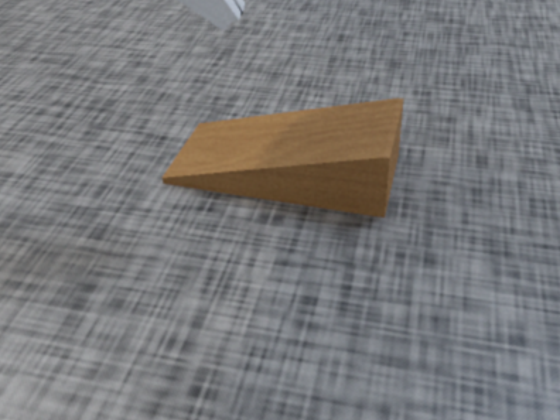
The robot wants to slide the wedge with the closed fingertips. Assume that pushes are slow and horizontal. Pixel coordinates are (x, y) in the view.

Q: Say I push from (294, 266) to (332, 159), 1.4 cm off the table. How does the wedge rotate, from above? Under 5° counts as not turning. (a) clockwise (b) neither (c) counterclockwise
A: c
